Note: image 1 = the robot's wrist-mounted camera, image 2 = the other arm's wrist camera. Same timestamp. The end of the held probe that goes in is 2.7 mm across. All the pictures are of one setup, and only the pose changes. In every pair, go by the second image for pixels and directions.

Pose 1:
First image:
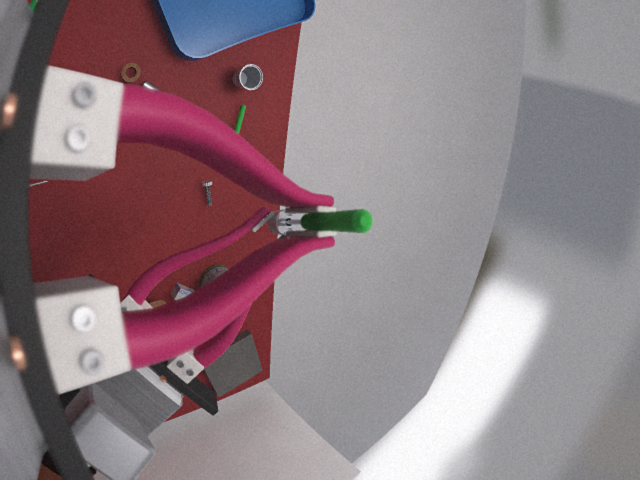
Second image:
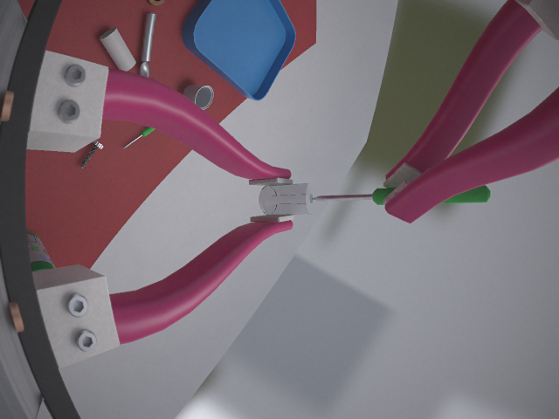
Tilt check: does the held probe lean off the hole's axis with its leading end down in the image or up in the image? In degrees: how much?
0.0 degrees
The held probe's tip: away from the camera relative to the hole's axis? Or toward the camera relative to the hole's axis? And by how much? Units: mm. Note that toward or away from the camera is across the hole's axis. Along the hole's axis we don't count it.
0 mm
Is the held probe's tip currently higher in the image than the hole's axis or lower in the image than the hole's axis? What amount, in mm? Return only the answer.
0 mm
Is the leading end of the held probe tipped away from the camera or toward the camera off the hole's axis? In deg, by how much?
0.0 degrees
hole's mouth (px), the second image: [311, 198]

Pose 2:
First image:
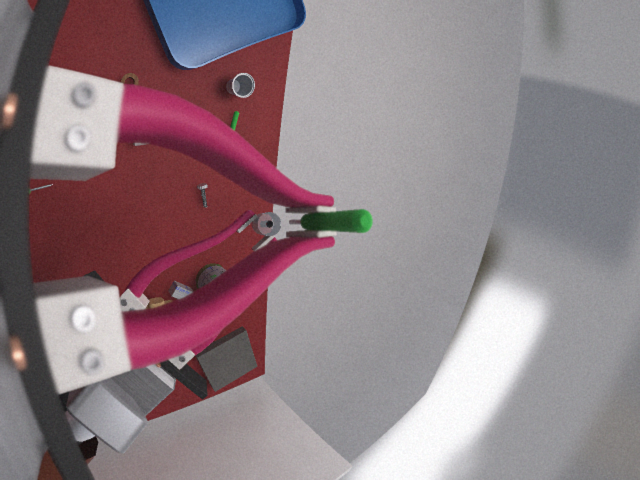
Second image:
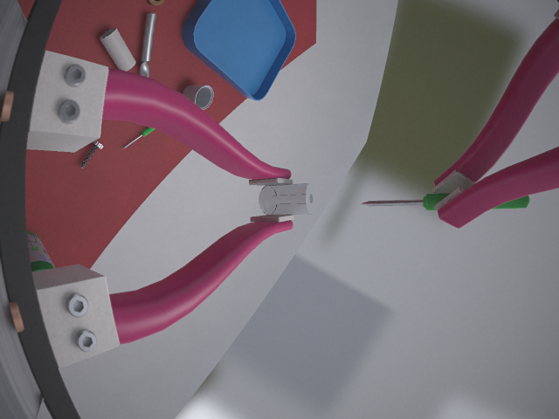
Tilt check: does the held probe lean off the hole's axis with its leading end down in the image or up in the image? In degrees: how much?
0.0 degrees
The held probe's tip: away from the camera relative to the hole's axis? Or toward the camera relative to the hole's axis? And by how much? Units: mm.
away, 5 mm
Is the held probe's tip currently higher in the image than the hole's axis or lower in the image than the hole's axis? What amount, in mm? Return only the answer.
lower, 3 mm
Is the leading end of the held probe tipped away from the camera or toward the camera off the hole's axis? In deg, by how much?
0.0 degrees
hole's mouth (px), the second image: [311, 198]

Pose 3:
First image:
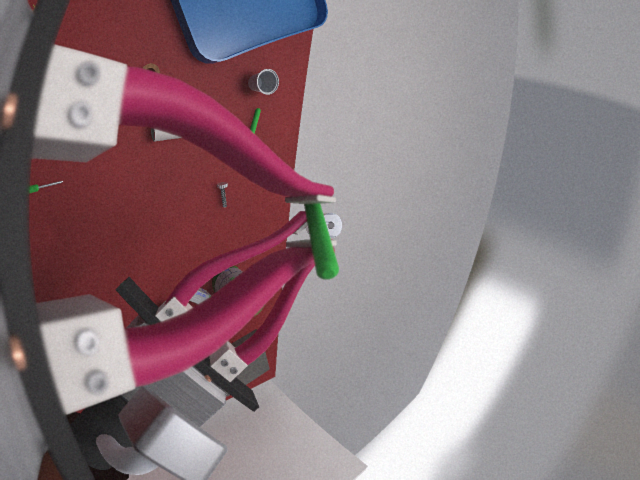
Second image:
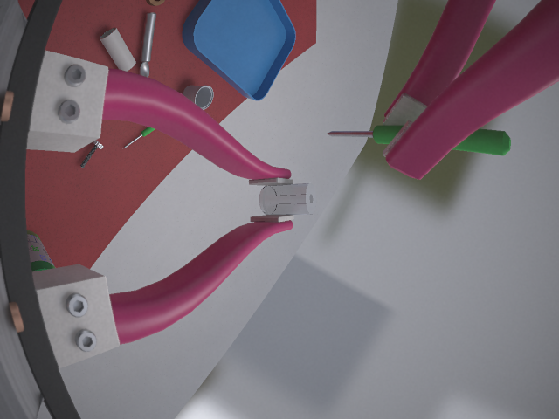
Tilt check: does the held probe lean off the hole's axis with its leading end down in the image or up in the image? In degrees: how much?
up, 7.8 degrees
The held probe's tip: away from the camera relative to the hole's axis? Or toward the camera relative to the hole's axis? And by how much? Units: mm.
away, 6 mm
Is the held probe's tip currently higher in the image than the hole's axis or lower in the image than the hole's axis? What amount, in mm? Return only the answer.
higher, 31 mm
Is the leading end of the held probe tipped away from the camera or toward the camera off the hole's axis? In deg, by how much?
away, 31.3 degrees
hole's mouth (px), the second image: [311, 198]

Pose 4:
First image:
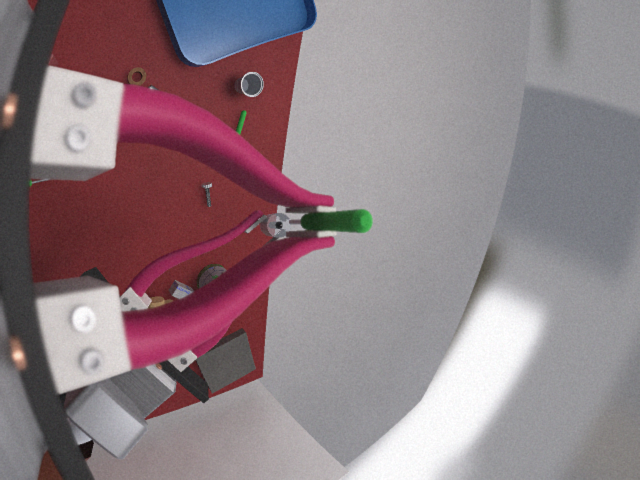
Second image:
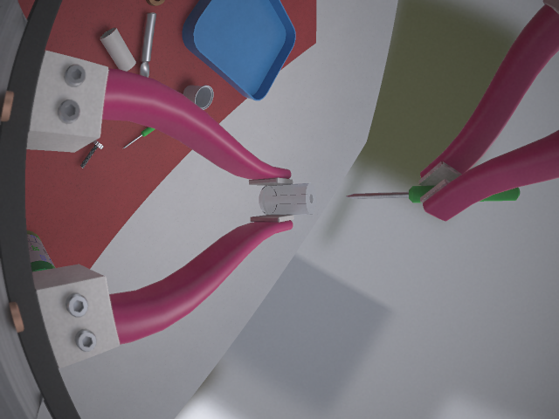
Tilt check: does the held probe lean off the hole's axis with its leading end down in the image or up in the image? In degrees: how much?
0.0 degrees
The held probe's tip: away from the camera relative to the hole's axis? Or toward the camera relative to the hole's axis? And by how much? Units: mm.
away, 2 mm
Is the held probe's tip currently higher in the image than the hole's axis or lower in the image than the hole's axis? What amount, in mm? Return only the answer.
0 mm
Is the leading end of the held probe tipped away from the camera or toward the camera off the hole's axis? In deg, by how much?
0.0 degrees
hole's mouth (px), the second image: [311, 198]

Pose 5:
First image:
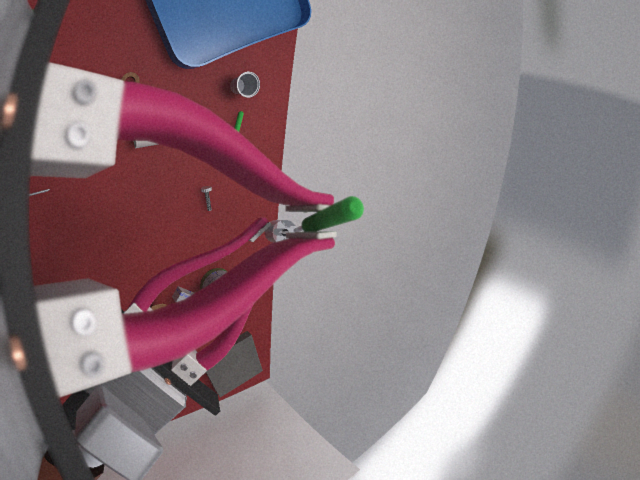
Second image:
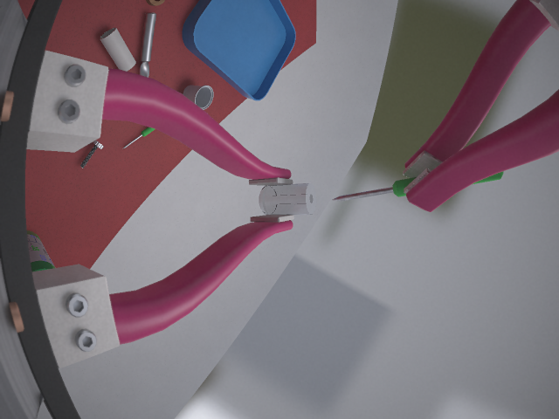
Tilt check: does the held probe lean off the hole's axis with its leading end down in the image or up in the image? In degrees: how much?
down, 7.7 degrees
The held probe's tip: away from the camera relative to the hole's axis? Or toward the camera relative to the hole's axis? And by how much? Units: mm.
away, 3 mm
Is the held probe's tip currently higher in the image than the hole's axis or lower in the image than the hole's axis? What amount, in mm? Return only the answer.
lower, 1 mm
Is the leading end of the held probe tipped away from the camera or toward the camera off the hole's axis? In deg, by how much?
toward, 0.9 degrees
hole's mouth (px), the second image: [311, 198]

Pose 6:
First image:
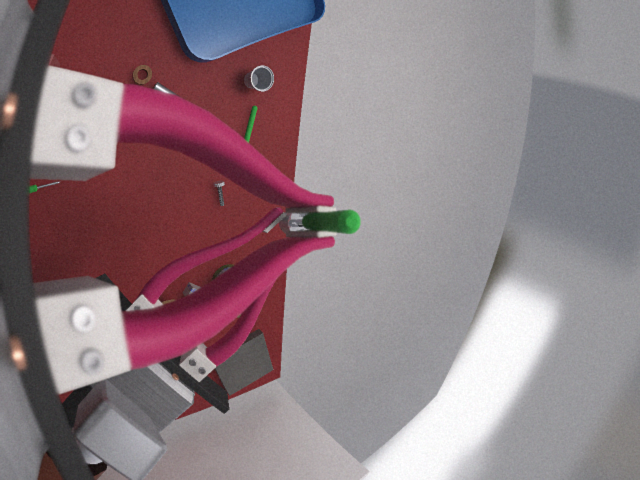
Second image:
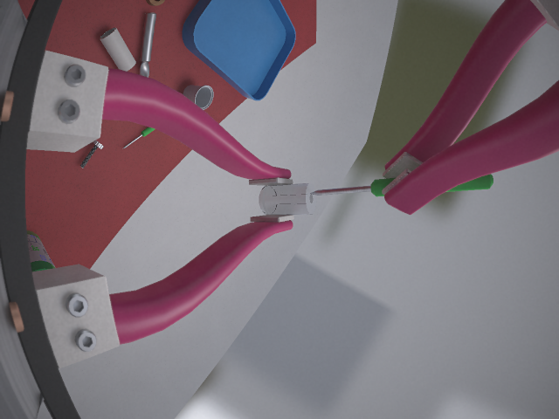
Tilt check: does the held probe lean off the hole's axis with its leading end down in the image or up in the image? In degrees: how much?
down, 2.2 degrees
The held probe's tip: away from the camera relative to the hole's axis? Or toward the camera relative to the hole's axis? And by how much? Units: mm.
toward, 2 mm
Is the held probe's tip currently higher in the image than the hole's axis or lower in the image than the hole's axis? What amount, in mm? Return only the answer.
higher, 3 mm
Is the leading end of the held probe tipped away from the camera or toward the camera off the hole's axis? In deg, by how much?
away, 3.1 degrees
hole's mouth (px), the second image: [311, 198]
